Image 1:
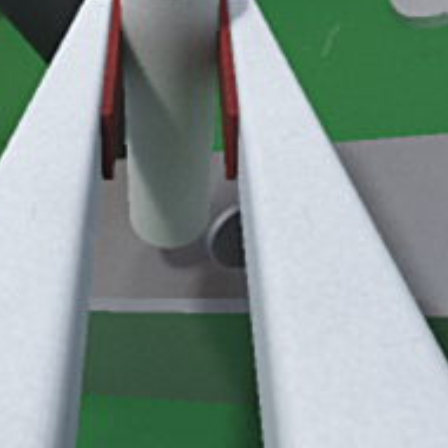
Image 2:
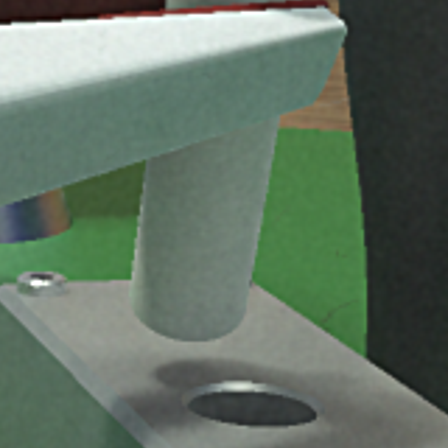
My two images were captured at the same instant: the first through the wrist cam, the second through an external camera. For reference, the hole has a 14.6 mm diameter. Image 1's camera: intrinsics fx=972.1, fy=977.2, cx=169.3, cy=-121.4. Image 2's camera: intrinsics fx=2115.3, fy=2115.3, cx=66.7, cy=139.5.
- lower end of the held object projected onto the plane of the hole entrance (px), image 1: [192, 254]
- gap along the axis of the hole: 10 mm
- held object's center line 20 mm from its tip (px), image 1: [169, 135]
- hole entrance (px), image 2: [252, 404]
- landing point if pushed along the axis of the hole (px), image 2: [183, 380]
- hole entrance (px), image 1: [249, 230]
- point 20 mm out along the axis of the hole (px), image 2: [264, 230]
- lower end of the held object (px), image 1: [169, 211]
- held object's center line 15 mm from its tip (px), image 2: [202, 202]
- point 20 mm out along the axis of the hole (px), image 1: [203, 139]
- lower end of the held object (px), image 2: [187, 300]

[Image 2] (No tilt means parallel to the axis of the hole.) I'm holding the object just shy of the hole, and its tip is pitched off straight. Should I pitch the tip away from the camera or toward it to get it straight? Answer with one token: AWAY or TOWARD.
TOWARD

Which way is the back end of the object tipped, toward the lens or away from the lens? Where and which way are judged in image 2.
Toward the lens

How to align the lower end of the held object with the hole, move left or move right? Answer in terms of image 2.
right

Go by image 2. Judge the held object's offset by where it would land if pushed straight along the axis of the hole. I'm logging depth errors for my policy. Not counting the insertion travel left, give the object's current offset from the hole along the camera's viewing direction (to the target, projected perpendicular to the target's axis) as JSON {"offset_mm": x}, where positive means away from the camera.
{"offset_mm": 7}

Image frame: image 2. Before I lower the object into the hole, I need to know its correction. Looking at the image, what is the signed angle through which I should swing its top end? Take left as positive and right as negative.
4.3°

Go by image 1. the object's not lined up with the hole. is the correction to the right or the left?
to the right

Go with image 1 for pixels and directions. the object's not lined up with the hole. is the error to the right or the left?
to the left
